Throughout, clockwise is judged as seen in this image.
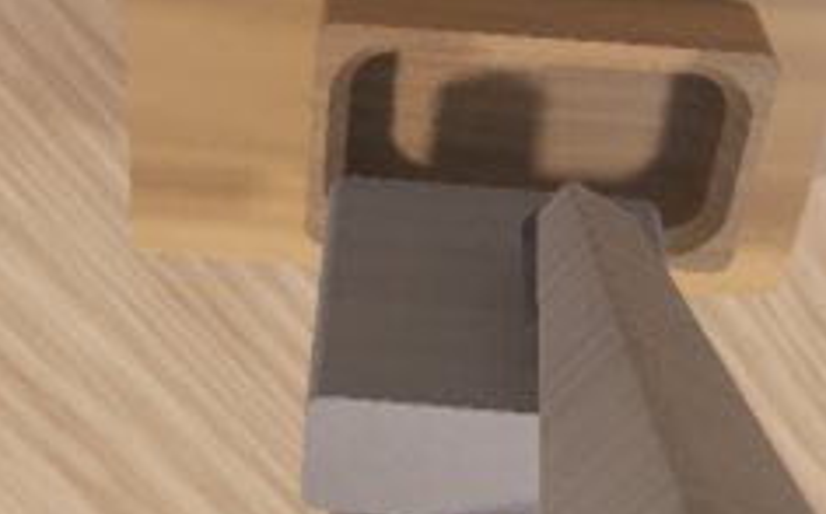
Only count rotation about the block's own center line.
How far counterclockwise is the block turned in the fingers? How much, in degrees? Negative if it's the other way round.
29

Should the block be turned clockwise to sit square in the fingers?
yes
